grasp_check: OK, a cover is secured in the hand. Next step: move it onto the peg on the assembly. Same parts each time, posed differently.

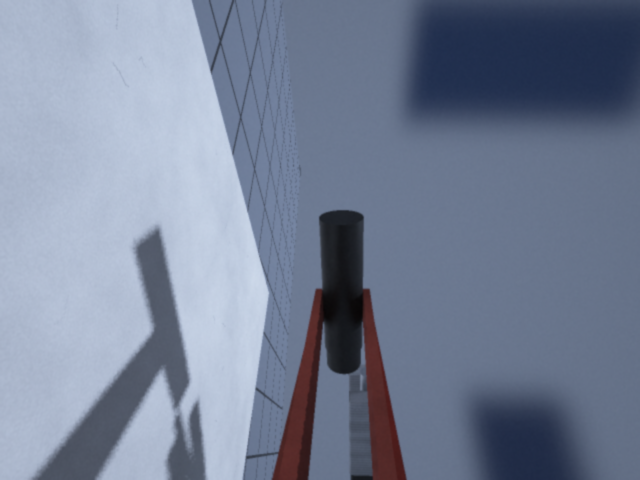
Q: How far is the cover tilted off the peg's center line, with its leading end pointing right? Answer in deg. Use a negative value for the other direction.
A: 0

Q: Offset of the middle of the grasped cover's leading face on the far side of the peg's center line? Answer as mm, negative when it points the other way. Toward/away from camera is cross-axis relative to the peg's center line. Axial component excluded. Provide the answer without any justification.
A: 4.8

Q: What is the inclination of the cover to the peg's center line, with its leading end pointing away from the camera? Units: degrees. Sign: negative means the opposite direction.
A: 0

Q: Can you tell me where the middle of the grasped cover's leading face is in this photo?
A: (343, 362)

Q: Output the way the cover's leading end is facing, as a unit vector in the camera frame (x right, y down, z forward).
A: [0.03, 0.91, 0.41]

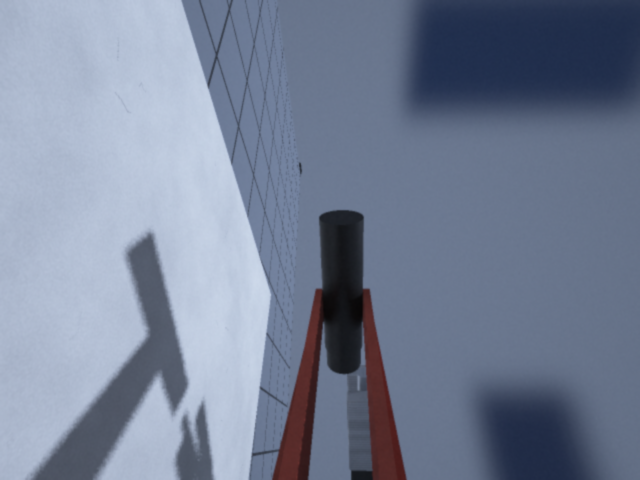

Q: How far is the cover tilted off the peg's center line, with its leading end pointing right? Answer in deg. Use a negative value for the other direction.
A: -1

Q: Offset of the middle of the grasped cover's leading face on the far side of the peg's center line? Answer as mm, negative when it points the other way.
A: -0.7

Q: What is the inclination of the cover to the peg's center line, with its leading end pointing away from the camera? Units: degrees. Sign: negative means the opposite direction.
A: -1

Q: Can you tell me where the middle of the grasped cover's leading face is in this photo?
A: (343, 362)

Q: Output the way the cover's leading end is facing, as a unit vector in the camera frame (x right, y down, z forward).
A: [0.03, 0.91, 0.41]

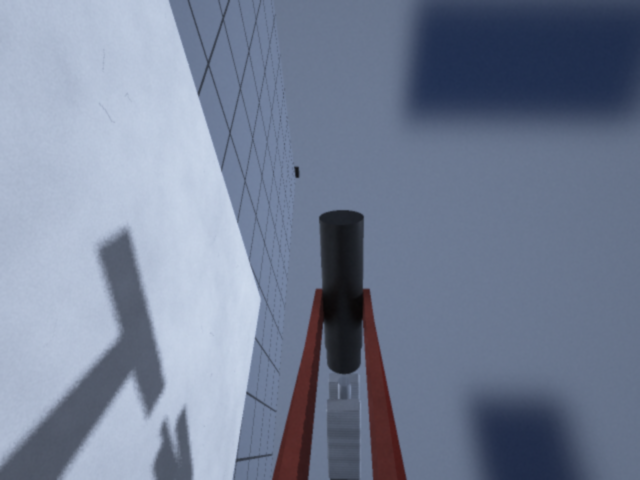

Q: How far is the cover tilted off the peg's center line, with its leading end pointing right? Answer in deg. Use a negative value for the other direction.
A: 0

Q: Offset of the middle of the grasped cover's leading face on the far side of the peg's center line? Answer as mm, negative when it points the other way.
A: 0.2

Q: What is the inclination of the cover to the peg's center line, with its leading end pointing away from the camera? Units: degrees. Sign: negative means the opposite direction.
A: 0

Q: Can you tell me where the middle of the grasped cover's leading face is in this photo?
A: (343, 362)

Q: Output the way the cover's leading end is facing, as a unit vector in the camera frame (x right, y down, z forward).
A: [0.03, 0.91, 0.41]

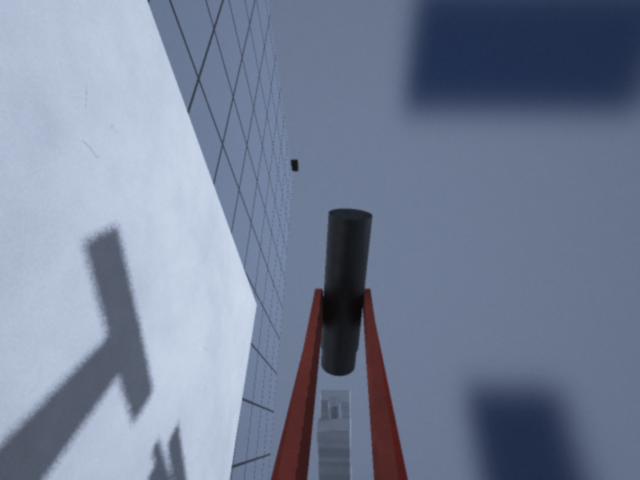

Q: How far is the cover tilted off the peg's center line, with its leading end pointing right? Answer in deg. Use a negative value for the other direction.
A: -5

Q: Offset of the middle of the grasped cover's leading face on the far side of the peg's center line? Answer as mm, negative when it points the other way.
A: 1.1

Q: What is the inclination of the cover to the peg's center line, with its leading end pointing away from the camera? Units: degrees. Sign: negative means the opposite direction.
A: -5

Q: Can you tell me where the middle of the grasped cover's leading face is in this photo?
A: (337, 364)

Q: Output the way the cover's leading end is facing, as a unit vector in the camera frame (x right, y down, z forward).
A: [-0.06, 0.94, 0.35]

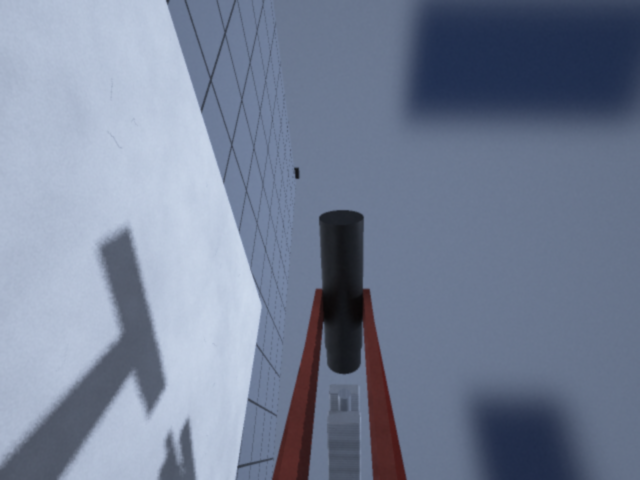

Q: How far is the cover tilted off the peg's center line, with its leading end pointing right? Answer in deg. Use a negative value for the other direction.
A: 0

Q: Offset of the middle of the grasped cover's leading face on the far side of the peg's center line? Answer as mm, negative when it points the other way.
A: 0.0

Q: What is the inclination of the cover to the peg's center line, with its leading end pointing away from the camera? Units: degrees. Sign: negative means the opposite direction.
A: 0

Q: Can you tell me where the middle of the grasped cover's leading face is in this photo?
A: (343, 362)

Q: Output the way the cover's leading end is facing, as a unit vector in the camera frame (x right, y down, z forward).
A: [0.03, 0.91, 0.41]

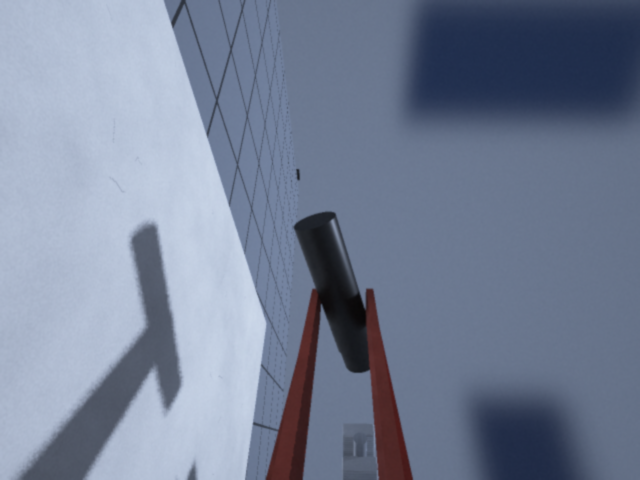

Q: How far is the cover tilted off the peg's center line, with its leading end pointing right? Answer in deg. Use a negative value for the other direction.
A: 15

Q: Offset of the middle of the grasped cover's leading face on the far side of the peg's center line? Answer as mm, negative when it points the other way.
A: 16.2

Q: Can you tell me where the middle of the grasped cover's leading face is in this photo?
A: (361, 360)

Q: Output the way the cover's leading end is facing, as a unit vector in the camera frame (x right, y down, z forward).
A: [0.29, 0.88, 0.38]

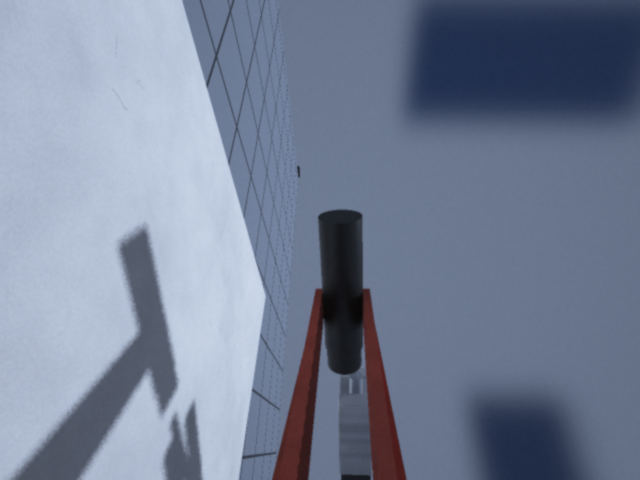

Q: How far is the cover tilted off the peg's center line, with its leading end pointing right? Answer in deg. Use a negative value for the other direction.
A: 1

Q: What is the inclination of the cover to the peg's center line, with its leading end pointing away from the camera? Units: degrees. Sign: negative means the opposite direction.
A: -1

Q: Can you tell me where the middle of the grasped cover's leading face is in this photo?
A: (344, 362)

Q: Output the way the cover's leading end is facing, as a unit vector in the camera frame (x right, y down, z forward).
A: [0.04, 0.92, 0.39]

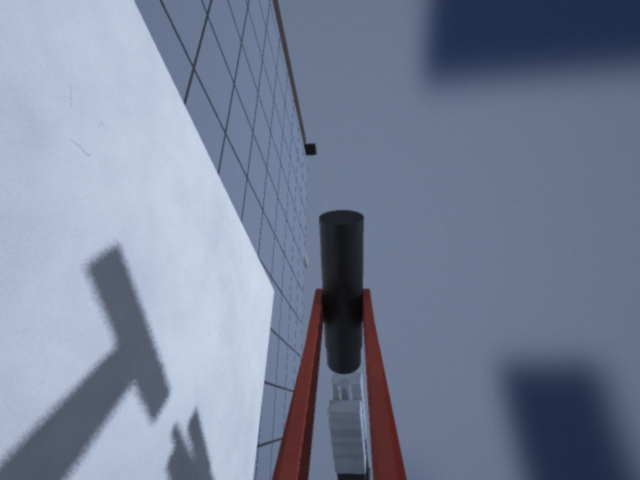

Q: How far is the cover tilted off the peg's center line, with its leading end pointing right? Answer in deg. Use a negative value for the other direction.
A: -5

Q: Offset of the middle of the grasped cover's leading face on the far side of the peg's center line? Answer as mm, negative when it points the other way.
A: -0.8

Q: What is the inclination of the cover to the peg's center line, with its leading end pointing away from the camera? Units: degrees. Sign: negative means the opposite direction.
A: -4

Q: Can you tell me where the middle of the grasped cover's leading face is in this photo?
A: (343, 362)

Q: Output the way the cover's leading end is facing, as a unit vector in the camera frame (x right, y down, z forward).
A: [0.03, 0.91, 0.41]
